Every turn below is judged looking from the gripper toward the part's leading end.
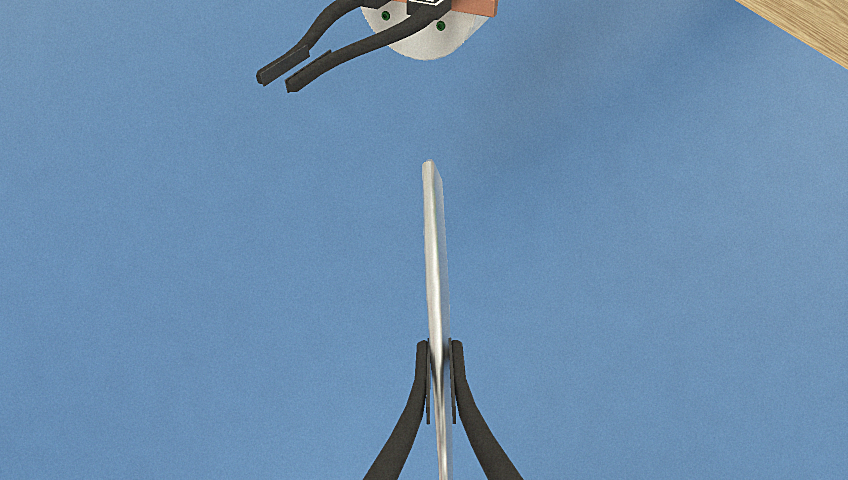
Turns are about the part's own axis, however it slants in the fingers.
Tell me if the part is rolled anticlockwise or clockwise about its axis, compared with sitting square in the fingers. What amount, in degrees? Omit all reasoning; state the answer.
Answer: anticlockwise, 18°
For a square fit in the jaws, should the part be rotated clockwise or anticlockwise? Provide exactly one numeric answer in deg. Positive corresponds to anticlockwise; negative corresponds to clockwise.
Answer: -18
